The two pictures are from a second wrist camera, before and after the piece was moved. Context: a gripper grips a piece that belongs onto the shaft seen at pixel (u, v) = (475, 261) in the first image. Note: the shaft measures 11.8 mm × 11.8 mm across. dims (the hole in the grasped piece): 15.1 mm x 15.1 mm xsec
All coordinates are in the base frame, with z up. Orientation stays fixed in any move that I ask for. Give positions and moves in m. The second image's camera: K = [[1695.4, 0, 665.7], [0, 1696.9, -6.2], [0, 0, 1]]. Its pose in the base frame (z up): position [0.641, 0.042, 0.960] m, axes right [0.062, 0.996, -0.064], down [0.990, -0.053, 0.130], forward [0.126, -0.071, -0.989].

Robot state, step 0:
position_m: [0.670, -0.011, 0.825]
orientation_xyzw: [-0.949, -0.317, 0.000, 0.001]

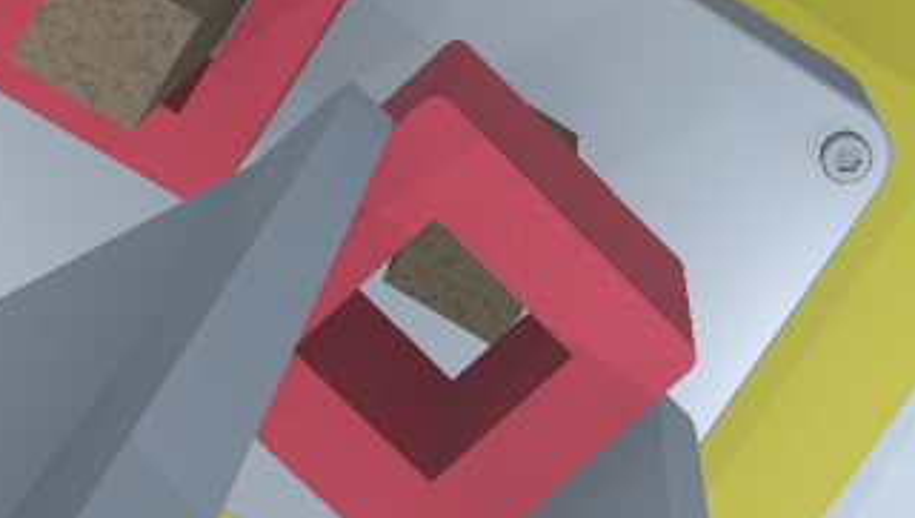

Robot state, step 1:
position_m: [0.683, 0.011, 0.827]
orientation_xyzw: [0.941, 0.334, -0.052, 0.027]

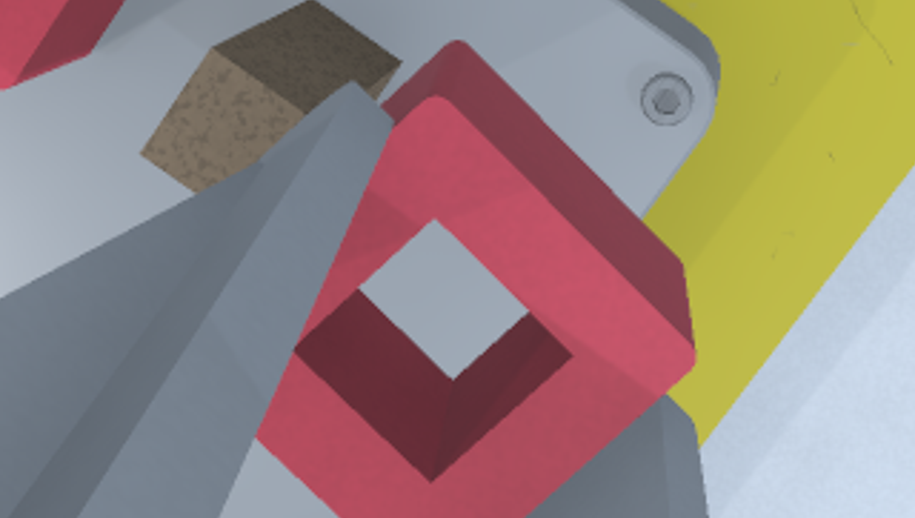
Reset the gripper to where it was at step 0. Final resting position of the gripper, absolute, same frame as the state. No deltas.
[0.670, -0.011, 0.825]
